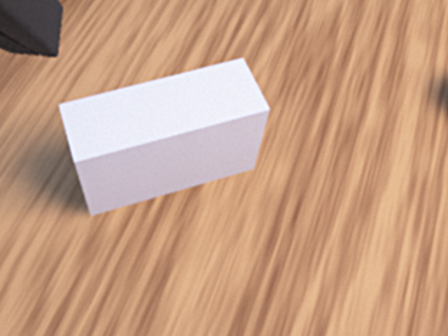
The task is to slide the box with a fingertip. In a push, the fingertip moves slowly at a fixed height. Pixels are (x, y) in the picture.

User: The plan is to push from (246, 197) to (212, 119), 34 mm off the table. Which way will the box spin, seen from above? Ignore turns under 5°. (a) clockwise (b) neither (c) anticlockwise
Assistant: c
